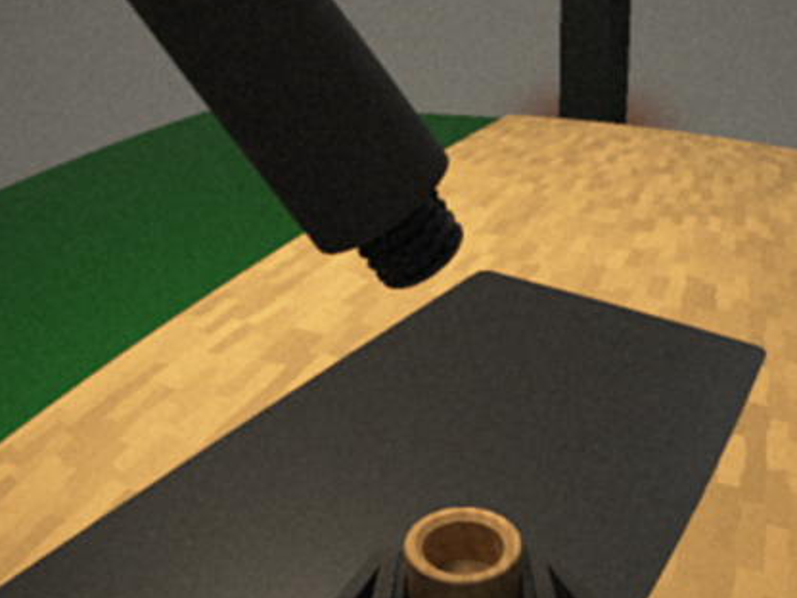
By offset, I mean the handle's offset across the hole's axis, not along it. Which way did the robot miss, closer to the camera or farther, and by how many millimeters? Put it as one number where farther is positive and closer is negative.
+2 mm
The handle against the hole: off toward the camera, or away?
away
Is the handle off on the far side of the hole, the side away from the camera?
Yes
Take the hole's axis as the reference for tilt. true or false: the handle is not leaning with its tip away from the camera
false
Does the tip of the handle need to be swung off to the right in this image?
No.
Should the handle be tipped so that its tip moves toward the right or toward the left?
Its tip should move toward the left.
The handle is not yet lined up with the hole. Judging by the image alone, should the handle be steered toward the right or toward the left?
Toward the right
